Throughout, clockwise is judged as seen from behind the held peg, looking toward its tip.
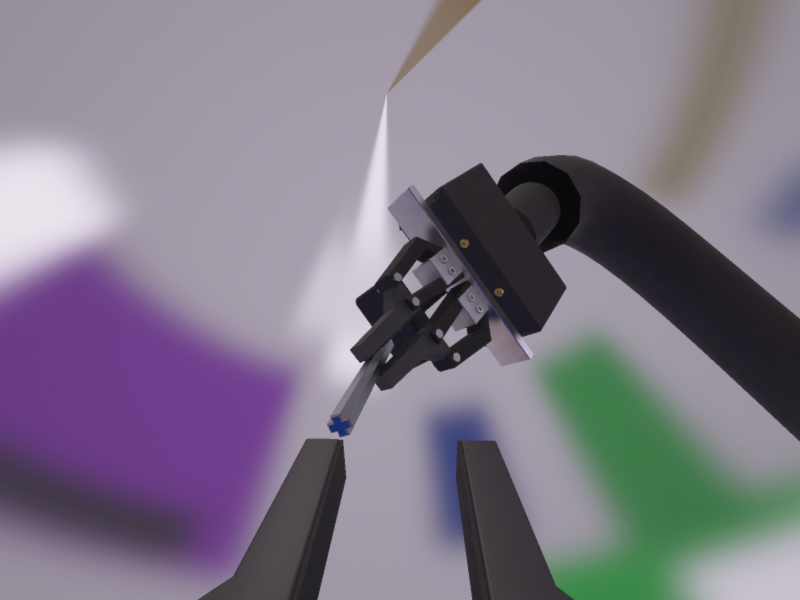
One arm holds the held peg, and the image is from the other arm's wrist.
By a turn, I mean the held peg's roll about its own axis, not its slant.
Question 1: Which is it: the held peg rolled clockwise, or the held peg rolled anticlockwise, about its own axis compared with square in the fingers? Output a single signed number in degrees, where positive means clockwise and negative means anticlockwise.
-15

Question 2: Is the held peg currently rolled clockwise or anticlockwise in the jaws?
Anticlockwise
